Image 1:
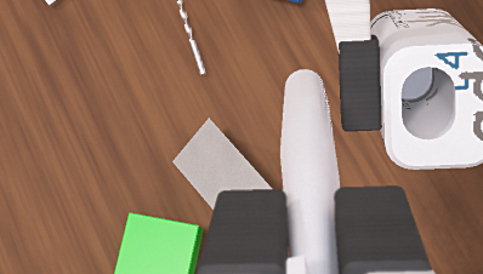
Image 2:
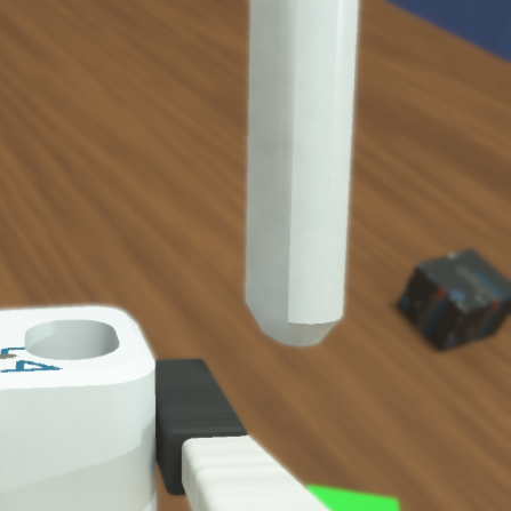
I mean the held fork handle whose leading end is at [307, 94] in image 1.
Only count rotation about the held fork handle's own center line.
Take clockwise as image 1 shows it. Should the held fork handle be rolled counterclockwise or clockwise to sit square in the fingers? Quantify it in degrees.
12 deg clockwise

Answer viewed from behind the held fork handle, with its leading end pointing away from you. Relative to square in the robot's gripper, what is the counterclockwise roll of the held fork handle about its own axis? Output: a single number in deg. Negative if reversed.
12

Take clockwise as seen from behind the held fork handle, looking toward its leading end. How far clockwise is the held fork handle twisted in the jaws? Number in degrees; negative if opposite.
-12
